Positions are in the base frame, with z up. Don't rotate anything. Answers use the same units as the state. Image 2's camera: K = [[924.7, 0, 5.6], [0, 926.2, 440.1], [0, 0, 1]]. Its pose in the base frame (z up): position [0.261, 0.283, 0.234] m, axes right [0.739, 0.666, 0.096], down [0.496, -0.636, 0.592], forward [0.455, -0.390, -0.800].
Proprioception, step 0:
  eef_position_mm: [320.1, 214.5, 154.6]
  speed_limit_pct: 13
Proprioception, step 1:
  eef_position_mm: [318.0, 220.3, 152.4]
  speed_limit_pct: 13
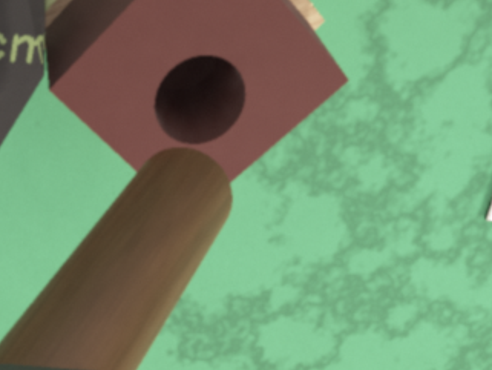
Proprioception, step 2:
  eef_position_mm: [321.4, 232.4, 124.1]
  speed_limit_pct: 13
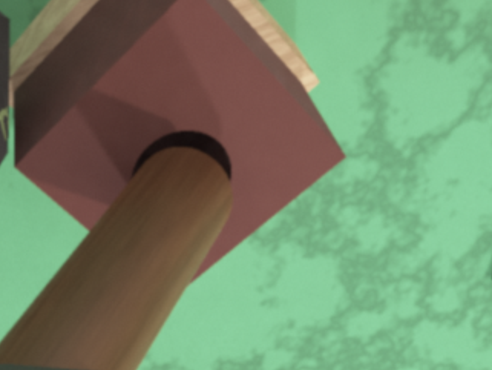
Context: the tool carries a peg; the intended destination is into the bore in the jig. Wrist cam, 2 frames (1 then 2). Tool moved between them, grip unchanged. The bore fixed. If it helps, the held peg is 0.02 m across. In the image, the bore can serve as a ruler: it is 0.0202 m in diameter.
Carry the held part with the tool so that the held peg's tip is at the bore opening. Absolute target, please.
[320.3, 233.6, 120.3]
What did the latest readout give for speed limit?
13%
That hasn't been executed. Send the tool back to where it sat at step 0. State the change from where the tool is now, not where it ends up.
[-1.3, -17.9, 30.5]
